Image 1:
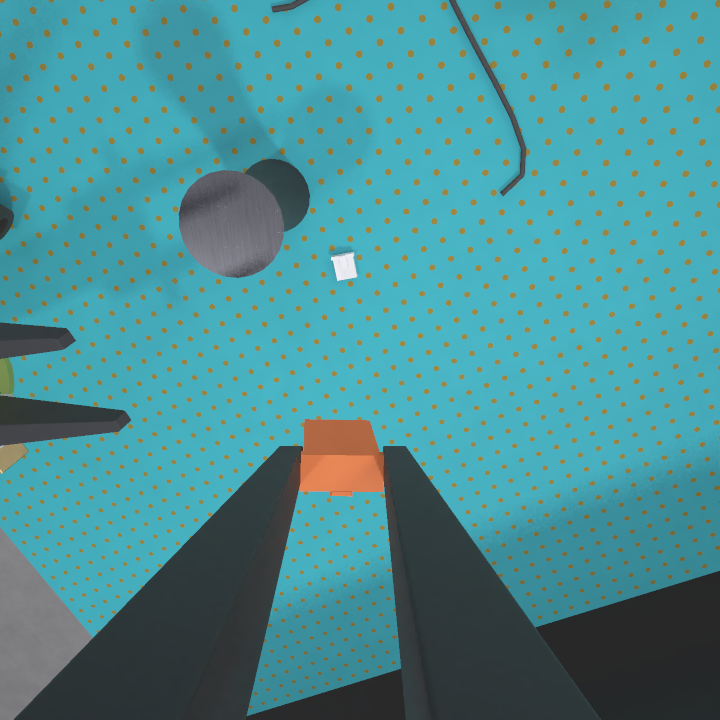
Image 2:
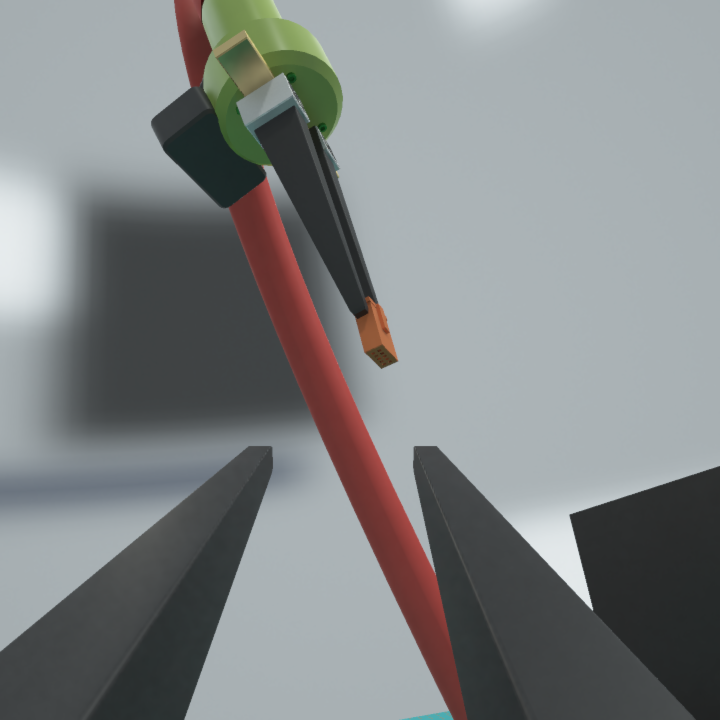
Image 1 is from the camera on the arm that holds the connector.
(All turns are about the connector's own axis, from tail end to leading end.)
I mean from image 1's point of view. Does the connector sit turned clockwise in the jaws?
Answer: Yes

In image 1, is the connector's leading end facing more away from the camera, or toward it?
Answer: Away
